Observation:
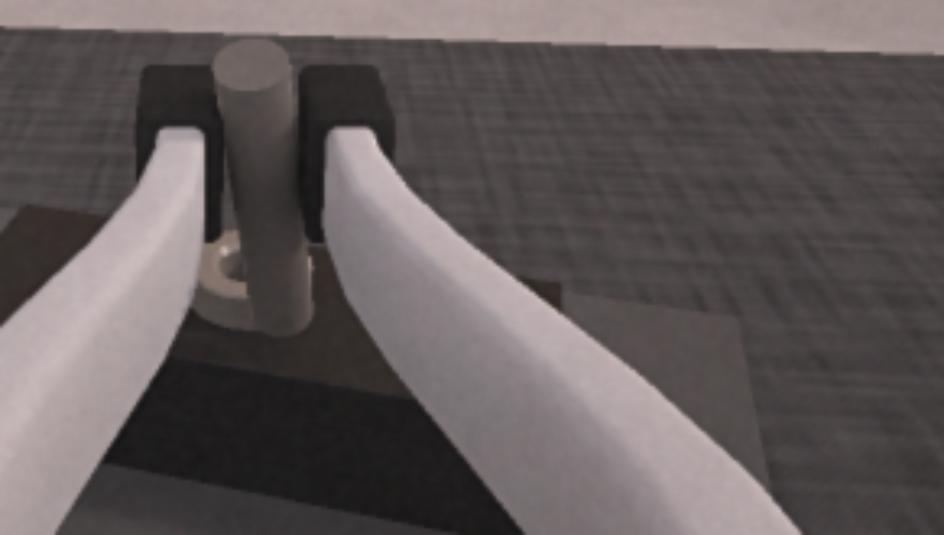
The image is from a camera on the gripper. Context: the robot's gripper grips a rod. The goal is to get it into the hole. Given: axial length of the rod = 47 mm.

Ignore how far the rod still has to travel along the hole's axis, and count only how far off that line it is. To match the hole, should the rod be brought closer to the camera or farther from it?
Farther
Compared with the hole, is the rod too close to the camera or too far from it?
Too close
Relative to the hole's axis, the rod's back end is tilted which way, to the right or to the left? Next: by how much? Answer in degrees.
6° left
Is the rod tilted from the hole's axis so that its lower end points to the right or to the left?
Right
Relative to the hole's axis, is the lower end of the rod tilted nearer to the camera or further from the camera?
Further
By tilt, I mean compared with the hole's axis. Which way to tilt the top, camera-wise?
Away from the camera.
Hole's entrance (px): [249, 261]
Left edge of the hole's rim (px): [217, 260]
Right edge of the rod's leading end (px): [313, 309]
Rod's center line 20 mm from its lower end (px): [269, 216]
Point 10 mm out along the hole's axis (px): [250, 202]
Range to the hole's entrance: 18.7 cm
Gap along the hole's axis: 1.7 mm
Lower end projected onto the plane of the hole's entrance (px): [281, 320]
